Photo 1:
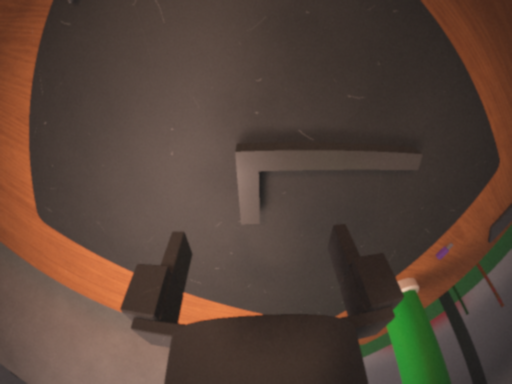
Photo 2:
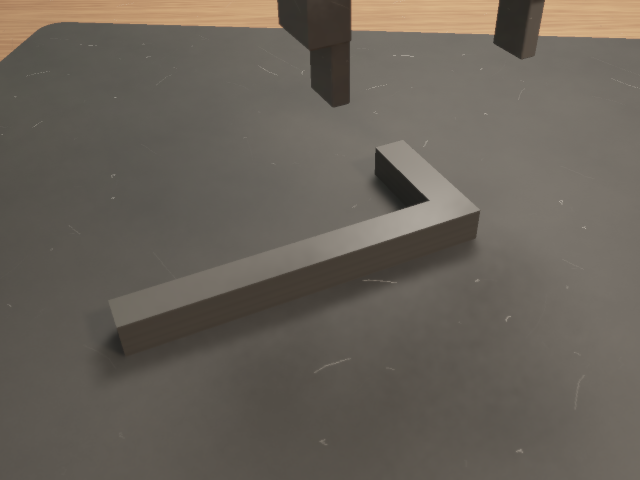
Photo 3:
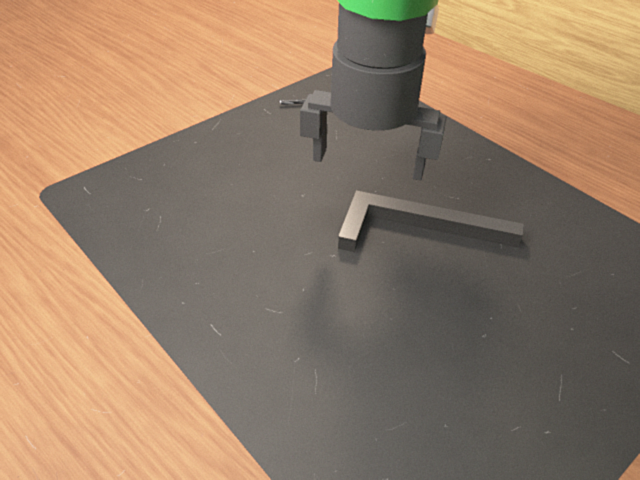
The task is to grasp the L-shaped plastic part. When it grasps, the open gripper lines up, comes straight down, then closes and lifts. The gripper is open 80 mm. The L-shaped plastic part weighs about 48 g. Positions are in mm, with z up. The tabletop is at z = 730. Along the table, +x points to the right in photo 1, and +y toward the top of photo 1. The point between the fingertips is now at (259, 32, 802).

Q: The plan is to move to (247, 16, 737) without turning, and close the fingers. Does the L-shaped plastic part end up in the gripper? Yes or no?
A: Yes

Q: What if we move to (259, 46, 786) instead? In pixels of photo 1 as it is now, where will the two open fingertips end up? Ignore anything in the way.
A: (190, 207) and (327, 201)

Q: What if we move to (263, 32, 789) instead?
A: (200, 227) and (330, 221)

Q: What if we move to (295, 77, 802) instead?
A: (253, 172) and (408, 168)

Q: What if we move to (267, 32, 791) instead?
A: (206, 230) and (338, 223)
